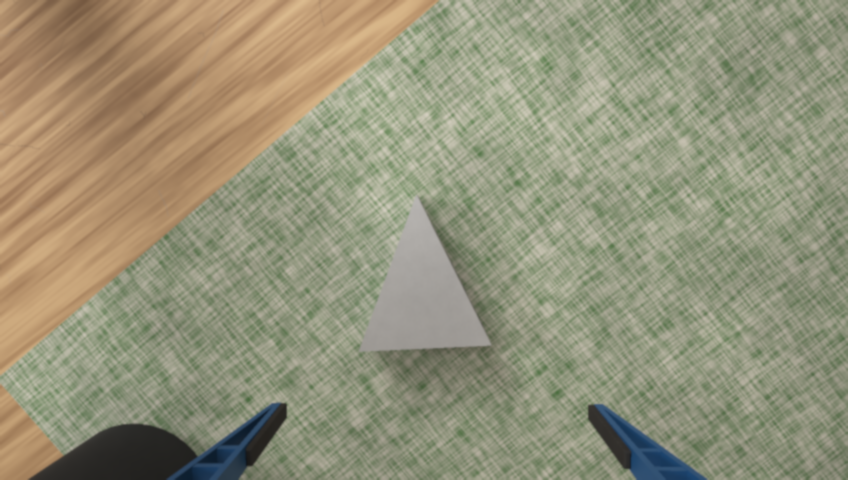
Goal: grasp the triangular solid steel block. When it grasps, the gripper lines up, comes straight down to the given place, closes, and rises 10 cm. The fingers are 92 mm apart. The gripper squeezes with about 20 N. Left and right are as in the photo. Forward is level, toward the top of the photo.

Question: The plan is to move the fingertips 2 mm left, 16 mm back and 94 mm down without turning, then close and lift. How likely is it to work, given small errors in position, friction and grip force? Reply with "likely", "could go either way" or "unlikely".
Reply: unlikely

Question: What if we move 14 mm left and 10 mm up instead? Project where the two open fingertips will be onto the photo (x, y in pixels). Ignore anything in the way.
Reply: (228, 424) and (550, 426)

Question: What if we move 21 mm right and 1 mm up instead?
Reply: (355, 412) and (660, 413)

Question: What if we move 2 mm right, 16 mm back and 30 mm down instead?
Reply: (319, 418) and (567, 420)

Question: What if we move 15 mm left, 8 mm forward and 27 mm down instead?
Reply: (268, 357) and (522, 357)

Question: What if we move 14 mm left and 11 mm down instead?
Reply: (255, 395) and (533, 397)

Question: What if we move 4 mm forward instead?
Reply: (287, 398) and (587, 399)
